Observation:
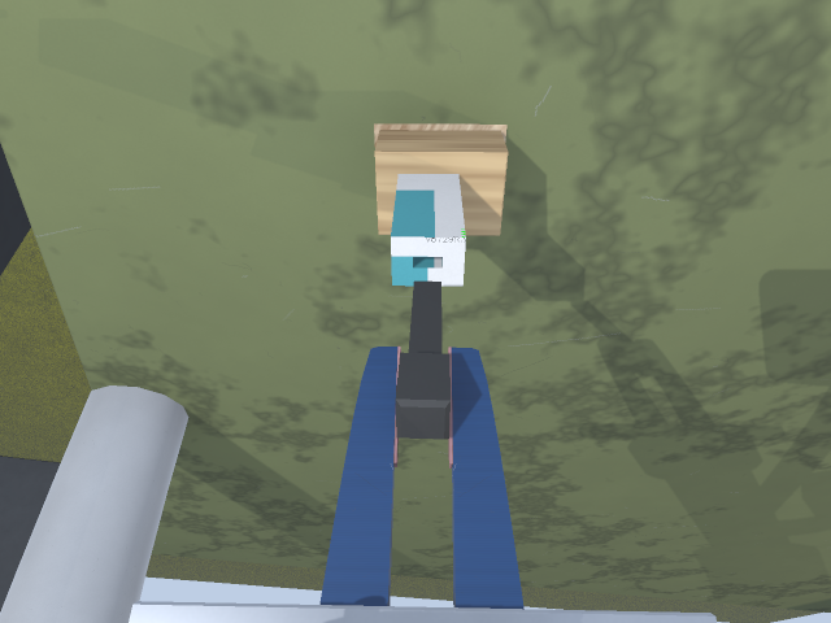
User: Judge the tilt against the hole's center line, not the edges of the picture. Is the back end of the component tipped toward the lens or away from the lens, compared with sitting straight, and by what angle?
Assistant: Toward the lens, 1.7°
